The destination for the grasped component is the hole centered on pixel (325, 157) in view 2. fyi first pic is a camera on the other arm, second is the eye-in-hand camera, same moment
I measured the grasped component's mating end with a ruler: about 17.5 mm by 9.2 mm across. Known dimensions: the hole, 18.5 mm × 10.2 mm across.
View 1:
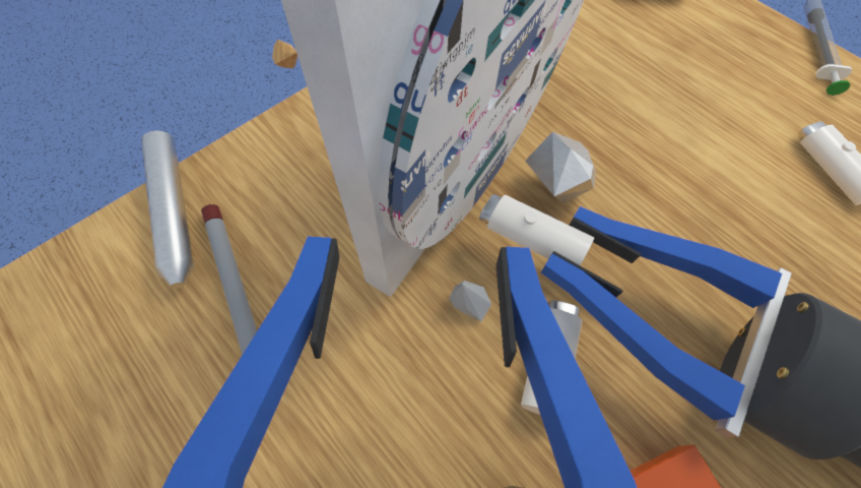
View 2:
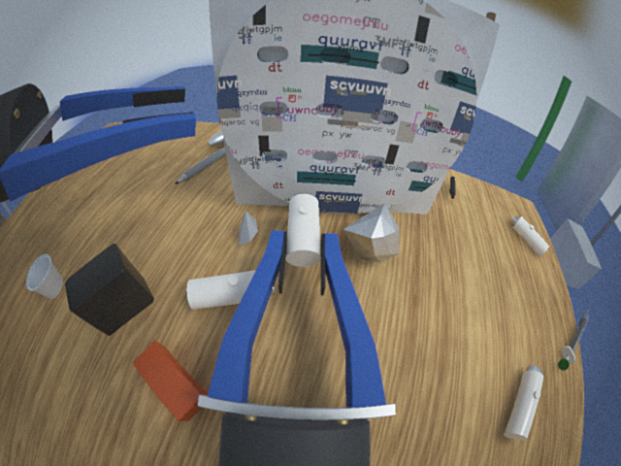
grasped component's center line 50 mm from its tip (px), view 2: x=303, y=249
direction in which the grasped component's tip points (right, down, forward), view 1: [-0.86, -0.46, 0.25]
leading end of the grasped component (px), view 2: x=304, y=197
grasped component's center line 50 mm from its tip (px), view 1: x=571, y=248
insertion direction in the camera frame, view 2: [0.01, -0.76, 0.65]
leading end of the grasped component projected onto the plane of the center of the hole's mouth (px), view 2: x=304, y=188
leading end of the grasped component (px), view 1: x=486, y=206
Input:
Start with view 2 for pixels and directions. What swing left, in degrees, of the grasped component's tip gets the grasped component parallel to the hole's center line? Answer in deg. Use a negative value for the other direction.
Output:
-1
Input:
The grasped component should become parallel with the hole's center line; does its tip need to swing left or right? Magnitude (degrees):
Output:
right, 1°
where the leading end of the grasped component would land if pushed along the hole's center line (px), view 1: x=468, y=196
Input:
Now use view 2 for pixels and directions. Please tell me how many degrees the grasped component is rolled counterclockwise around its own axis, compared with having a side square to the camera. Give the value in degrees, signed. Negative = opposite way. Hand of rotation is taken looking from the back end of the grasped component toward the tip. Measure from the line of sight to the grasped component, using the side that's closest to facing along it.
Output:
-2
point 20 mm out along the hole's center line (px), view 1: x=522, y=163
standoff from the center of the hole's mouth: 11.4 mm
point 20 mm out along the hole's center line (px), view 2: x=326, y=173
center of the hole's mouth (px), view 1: x=487, y=146
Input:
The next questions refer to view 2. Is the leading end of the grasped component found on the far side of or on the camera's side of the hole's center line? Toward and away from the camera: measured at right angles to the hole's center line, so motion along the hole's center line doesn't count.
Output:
far side
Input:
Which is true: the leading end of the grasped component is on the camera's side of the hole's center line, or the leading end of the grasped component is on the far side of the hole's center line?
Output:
far side
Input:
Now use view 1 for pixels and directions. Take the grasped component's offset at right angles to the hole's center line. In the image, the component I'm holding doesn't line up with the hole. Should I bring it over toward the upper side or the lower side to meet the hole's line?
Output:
upper
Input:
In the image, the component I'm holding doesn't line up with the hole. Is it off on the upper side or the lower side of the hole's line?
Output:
lower
